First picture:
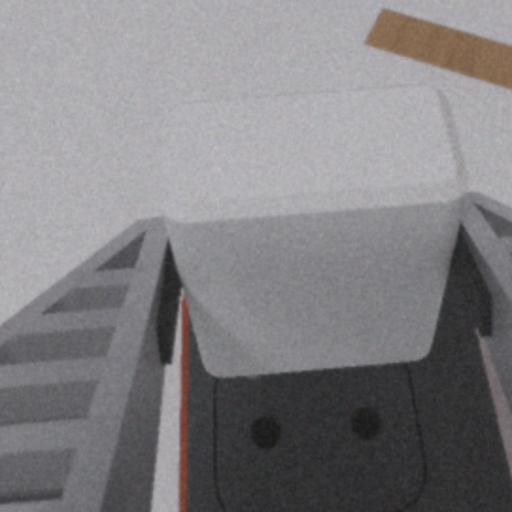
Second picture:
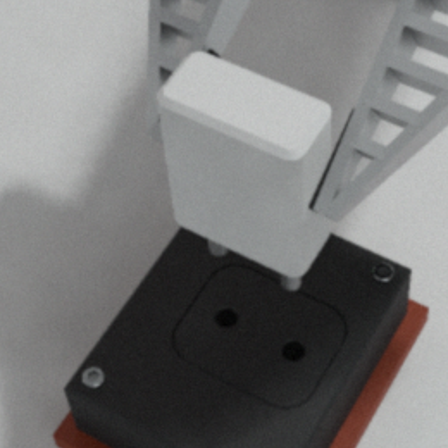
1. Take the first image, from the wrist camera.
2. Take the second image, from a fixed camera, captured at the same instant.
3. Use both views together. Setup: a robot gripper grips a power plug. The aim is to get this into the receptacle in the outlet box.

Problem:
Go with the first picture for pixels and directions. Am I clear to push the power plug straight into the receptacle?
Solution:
Yes. It's lined up and straight, so slide it straight in.
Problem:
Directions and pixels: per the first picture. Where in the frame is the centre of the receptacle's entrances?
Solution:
(316, 427)
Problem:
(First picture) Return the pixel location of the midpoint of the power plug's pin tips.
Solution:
(314, 361)
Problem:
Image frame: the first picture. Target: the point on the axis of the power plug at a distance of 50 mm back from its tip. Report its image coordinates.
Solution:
(311, 191)
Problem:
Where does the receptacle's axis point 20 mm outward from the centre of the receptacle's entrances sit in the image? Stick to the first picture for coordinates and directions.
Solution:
(315, 387)
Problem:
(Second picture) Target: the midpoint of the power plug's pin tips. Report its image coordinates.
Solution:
(254, 266)
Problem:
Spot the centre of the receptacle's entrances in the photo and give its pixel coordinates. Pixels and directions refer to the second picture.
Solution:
(259, 333)
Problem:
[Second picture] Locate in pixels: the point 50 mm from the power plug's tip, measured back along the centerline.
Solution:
(245, 131)
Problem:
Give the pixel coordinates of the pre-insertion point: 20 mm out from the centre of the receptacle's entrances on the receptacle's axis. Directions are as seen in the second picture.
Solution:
(256, 291)
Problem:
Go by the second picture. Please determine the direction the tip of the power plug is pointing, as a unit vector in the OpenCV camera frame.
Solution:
[0.06, 0.62, 0.78]
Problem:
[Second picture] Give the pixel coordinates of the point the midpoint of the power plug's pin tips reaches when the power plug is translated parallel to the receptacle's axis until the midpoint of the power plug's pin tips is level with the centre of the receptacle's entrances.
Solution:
(259, 333)
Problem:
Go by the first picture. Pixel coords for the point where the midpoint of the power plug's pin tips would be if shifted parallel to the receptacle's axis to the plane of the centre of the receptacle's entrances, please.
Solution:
(316, 427)
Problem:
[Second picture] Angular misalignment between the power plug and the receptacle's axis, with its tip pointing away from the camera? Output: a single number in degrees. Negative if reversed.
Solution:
0
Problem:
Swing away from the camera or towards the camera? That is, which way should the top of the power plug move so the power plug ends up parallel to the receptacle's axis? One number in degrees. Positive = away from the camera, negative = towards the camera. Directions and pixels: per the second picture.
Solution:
0
